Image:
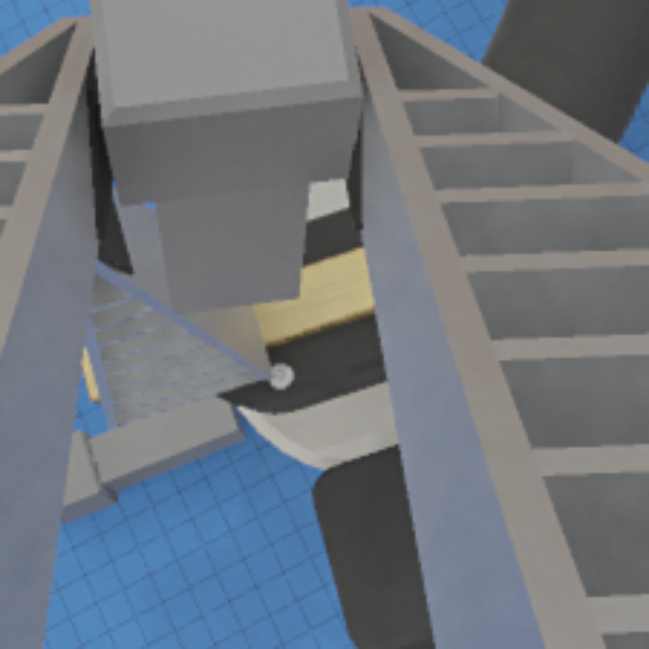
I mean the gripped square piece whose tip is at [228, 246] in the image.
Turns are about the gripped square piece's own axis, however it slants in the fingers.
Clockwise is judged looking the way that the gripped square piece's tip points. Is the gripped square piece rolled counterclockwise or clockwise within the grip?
Counterclockwise
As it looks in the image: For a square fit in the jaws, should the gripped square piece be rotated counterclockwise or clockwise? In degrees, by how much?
5° clockwise
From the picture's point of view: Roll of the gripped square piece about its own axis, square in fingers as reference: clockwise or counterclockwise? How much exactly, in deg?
5° counterclockwise
